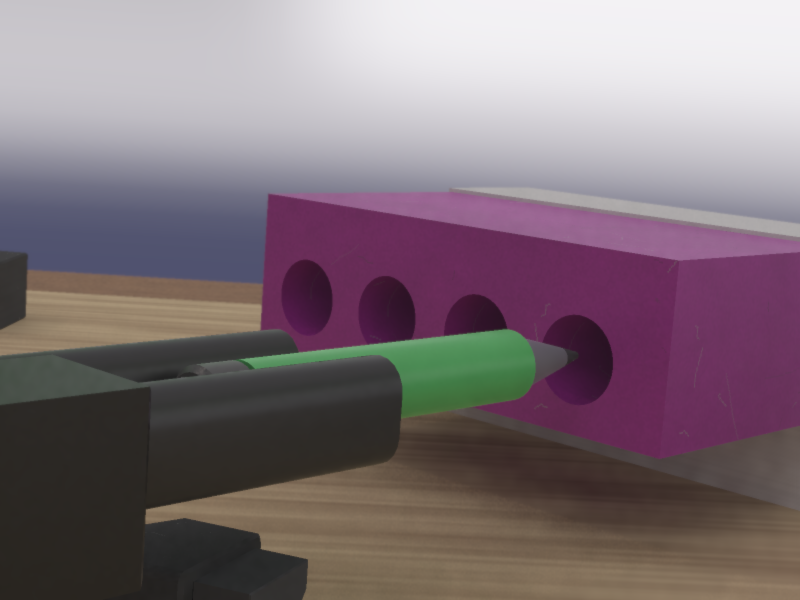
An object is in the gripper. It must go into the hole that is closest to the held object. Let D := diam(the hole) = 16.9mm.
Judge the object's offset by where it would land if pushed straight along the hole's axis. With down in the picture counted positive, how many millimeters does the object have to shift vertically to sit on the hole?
0.9 mm
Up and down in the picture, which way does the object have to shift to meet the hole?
Down
